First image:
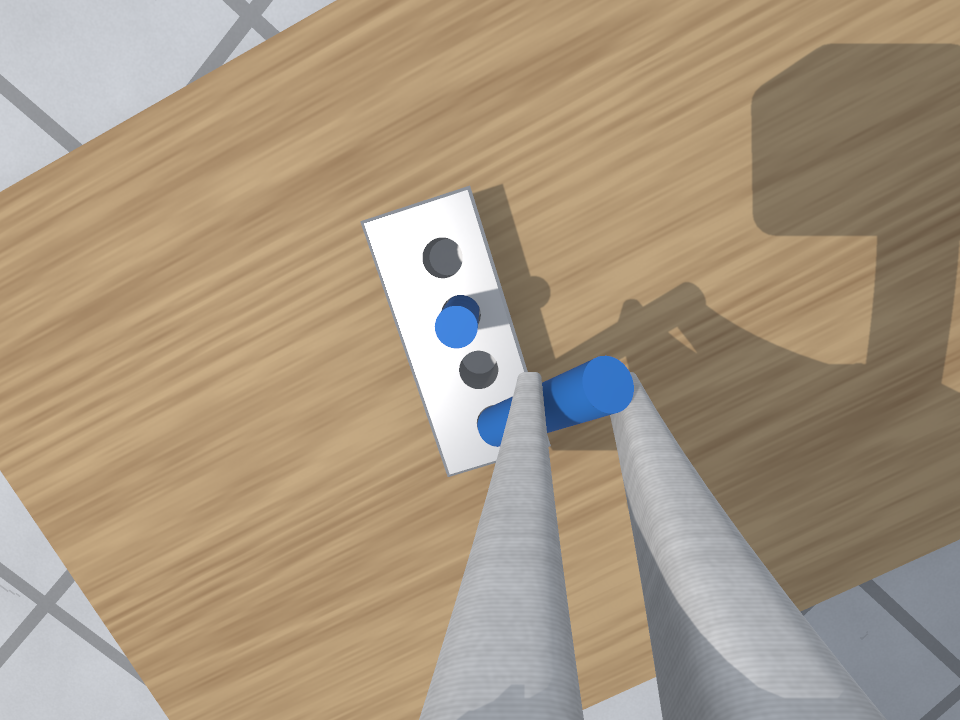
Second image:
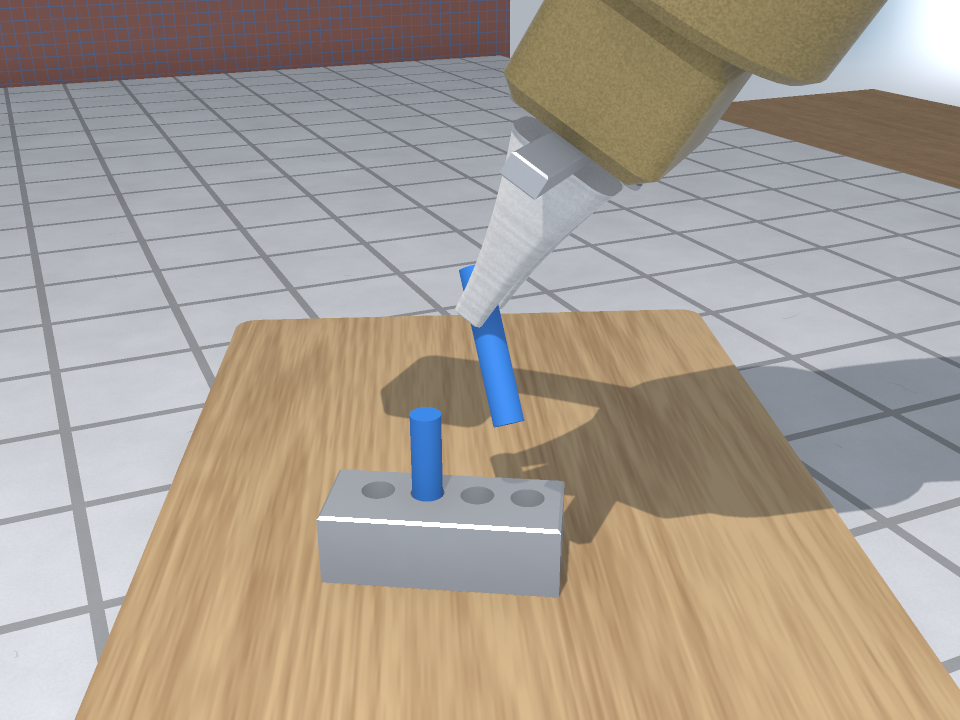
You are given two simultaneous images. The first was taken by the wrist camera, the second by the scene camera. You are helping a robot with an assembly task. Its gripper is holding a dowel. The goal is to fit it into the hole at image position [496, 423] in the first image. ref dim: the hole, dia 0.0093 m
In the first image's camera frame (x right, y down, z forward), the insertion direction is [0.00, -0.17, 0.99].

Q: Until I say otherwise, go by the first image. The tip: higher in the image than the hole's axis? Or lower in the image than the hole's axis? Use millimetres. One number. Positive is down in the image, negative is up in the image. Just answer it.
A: -5.5
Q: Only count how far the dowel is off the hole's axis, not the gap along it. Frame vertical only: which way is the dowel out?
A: Toward the top
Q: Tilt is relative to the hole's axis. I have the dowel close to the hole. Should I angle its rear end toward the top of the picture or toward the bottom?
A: Bottom
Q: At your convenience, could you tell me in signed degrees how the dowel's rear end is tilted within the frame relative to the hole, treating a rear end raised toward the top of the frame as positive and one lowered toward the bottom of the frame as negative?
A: +23°
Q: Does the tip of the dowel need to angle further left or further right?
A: Further right
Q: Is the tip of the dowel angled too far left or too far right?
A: Too far left
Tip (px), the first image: (496, 426)
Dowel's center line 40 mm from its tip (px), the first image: (597, 388)
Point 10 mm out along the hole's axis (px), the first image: (496, 435)
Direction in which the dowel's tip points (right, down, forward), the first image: [-0.35, 0.24, 0.91]
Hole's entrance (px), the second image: (527, 498)
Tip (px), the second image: (509, 424)
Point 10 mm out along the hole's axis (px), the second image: (528, 466)
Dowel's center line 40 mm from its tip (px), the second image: (476, 278)
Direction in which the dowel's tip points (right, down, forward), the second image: [0.22, 0.97, -0.09]
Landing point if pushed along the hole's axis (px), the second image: (508, 494)
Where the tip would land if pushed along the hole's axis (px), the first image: (495, 401)
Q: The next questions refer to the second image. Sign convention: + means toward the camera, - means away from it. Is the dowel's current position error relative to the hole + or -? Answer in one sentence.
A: The error is -.
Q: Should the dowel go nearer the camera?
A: Yes
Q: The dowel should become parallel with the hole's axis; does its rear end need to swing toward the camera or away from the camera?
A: Toward
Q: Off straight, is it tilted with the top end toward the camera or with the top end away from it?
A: Top away
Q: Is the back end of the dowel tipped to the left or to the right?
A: left
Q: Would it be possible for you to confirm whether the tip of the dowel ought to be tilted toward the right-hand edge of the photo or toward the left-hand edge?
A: It ought to be tilted toward the left-hand edge.
